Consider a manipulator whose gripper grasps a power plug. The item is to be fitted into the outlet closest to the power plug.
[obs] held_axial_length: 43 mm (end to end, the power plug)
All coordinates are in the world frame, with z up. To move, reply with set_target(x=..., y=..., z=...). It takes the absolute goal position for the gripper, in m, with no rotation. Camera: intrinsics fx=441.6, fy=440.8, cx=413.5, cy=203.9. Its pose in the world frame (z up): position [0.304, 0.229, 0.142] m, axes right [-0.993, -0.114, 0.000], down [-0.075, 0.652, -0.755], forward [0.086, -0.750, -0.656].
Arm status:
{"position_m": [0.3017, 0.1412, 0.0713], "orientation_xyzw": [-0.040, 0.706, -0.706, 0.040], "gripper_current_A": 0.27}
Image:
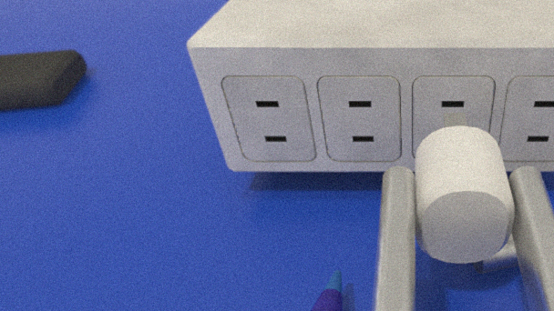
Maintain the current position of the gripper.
set_target(x=0.3017, y=0.1412, z=0.0713)
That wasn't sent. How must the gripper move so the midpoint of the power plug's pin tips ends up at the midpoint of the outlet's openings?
set_target(x=0.3024, y=0.1348, z=0.0713)
